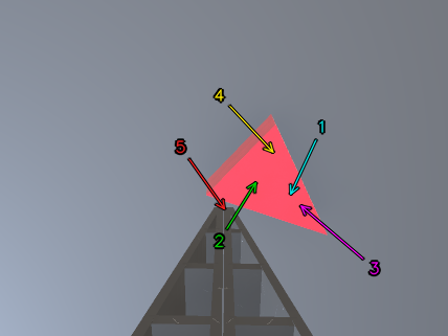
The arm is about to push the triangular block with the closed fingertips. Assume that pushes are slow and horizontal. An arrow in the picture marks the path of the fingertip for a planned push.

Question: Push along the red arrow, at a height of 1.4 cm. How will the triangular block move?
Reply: It slides, and turns counterclockwise by about 30° (seen from above).
